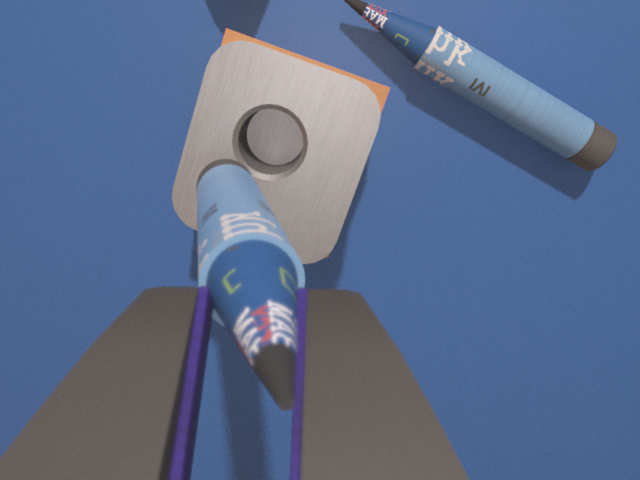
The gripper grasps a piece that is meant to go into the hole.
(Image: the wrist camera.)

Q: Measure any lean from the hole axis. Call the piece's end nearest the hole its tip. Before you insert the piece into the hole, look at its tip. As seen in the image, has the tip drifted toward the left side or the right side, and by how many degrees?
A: The left side, 12 degrees

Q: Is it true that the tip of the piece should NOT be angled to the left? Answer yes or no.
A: yes

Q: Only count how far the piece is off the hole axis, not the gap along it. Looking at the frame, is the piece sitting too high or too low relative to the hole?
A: Too low

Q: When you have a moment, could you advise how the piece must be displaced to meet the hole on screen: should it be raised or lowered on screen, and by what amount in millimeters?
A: Raised, 12 mm

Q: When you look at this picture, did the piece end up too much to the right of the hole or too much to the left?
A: left
